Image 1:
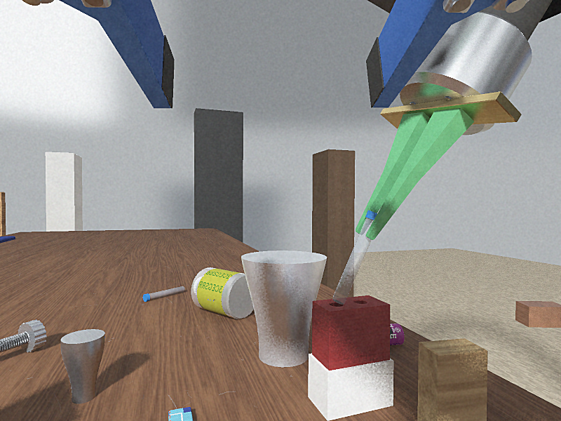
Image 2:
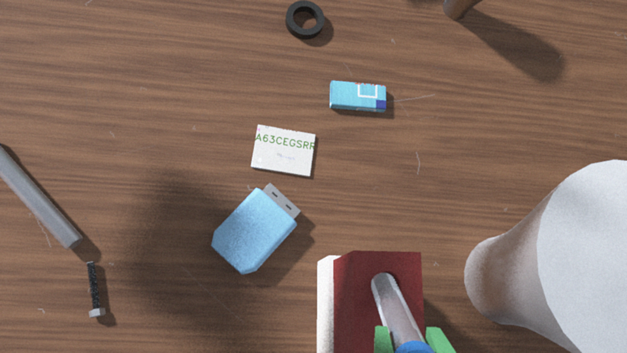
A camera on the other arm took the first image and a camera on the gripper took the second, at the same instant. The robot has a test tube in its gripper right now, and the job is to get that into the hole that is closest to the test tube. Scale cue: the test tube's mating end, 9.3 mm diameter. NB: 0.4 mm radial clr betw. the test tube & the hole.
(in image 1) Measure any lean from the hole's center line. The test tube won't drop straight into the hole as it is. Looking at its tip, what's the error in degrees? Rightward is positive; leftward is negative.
-22°
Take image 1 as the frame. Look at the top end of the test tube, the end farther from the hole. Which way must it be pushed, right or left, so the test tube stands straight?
Left
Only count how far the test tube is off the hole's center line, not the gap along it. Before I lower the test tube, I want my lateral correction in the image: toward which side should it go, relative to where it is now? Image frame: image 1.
The left.
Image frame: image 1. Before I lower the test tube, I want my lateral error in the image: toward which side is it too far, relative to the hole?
The right.
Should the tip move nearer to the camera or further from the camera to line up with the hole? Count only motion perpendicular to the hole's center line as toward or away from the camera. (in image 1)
further
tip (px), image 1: (338, 301)
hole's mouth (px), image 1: (336, 304)
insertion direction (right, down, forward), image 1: [0.00, 1.00, 0.02]
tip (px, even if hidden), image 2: (382, 284)
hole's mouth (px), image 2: (387, 285)
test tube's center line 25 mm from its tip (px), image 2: (392, 307)
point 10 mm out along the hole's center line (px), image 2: (395, 284)
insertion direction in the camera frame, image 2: [-0.16, 0.25, 0.96]
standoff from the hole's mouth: 2.6 mm
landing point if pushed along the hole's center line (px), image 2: (381, 284)
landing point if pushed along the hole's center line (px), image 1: (338, 305)
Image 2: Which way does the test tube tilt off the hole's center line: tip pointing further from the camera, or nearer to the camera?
further
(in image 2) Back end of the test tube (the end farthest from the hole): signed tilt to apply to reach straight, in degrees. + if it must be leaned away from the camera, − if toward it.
12°
